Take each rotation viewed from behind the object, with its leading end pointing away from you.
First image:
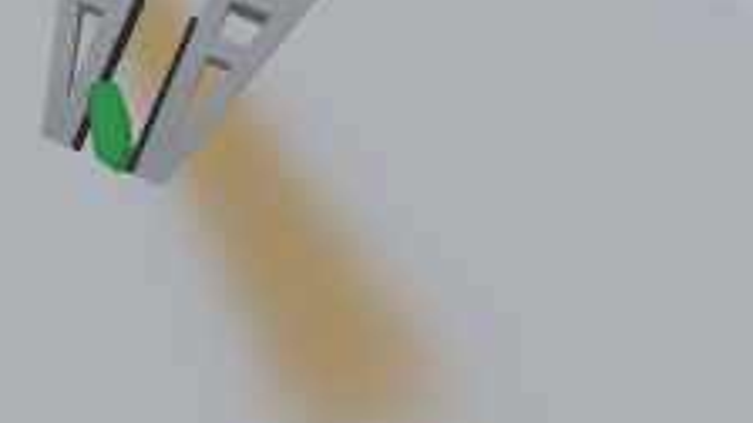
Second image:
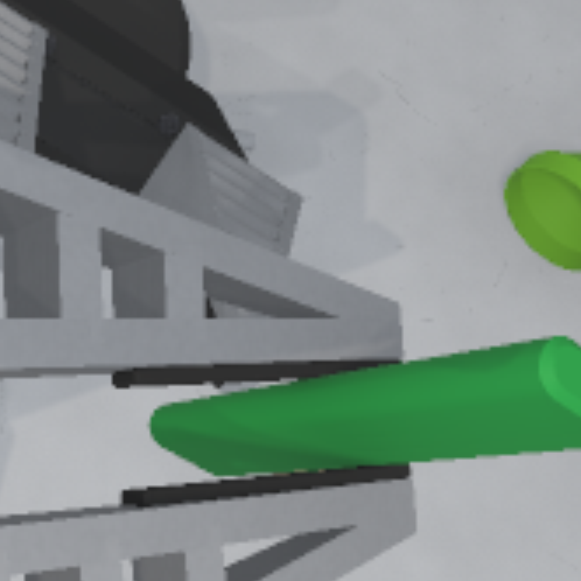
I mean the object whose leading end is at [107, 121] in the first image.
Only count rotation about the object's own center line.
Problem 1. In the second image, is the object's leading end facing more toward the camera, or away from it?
Away

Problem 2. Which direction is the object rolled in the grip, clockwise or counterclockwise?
Clockwise
